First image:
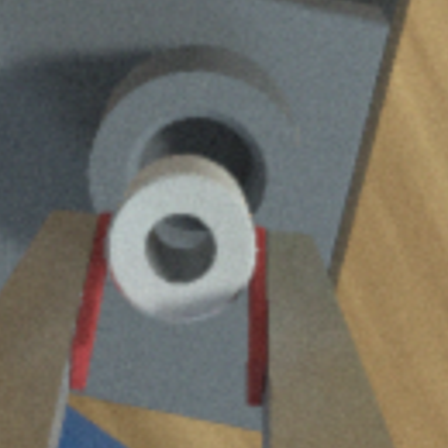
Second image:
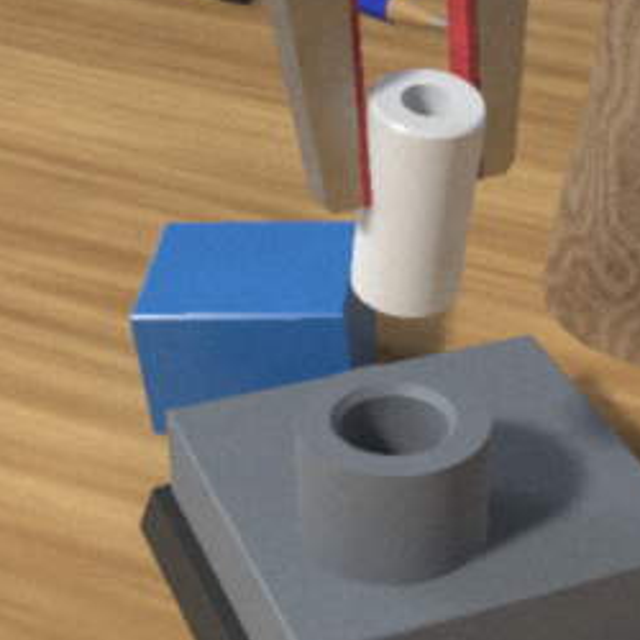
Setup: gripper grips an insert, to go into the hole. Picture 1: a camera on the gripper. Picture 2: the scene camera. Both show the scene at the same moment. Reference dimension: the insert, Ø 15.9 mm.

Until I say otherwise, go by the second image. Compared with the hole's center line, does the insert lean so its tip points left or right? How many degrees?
5 degrees left

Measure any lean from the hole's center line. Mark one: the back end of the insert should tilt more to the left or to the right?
left

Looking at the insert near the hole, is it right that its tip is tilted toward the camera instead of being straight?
No

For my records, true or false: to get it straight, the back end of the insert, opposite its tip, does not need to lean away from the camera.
False
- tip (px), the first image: (183, 218)
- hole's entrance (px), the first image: (196, 177)
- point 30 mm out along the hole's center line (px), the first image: (192, 239)
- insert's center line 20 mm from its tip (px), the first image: (181, 236)
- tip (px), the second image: (406, 281)
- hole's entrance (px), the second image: (394, 418)
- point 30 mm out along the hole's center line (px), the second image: (395, 247)
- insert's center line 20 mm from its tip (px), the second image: (419, 171)
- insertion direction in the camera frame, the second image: [-0.09, 0.81, 0.58]
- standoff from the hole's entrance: 24 mm
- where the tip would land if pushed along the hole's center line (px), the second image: (404, 418)
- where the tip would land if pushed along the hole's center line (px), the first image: (187, 169)

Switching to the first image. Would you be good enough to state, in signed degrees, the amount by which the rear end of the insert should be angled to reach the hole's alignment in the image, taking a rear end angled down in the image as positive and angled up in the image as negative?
+10°

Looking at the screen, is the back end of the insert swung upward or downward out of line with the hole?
upward
